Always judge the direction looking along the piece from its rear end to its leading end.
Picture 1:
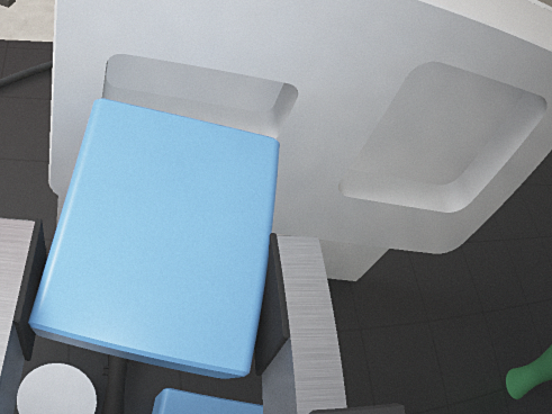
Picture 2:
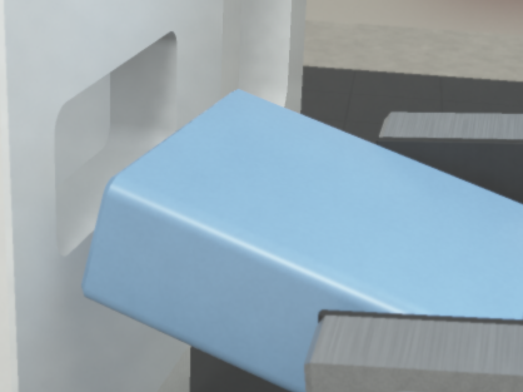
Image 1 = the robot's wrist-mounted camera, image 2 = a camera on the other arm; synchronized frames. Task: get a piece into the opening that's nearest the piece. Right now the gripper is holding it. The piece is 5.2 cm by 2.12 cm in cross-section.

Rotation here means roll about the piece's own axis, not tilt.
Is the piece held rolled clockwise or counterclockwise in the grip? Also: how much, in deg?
4 degrees clockwise
